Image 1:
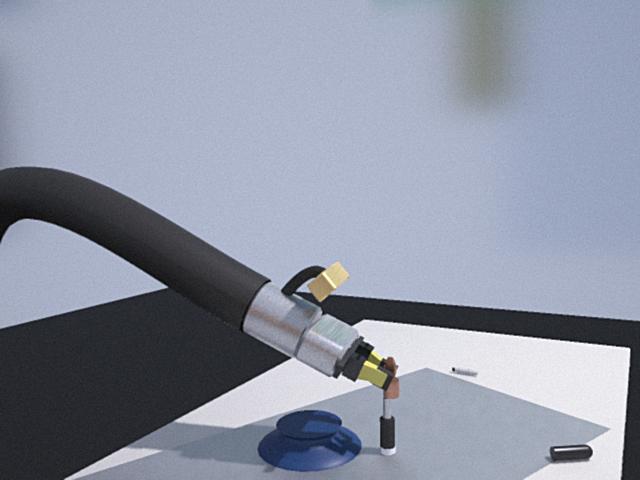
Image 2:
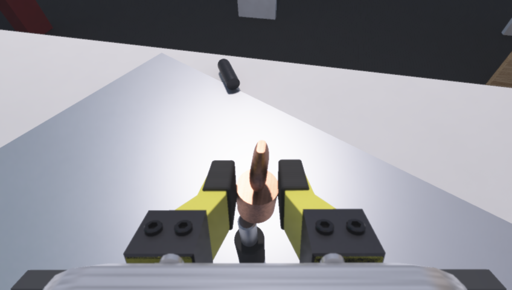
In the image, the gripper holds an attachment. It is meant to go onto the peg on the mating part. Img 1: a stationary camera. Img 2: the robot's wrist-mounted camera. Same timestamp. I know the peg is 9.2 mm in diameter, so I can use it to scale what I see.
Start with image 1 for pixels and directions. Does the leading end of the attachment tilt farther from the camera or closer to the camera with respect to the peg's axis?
farther

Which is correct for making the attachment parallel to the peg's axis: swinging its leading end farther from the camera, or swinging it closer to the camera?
closer

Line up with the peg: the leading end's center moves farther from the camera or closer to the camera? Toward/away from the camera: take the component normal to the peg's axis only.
farther

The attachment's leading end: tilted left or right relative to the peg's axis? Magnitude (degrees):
right, 1°
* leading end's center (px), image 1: x=391, y=395
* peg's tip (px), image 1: x=386, y=396
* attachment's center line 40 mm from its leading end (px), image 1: x=390, y=361
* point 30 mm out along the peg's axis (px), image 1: x=386, y=371
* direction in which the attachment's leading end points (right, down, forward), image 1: [0.05, 0.98, 0.17]
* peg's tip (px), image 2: x=246, y=220
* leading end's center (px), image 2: x=255, y=205
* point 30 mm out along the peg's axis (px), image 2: x=242, y=188
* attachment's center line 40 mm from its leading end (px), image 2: x=260, y=155
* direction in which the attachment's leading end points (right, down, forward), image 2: [-0.04, 0.63, 0.77]
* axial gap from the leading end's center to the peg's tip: 3.7 mm
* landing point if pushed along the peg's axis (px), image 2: x=256, y=209
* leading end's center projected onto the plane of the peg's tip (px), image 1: x=391, y=398

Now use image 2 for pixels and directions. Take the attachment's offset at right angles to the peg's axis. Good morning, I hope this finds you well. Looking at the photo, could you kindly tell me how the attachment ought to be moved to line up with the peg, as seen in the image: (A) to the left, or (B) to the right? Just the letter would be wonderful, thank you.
A

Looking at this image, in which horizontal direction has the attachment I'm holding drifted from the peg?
To the right.
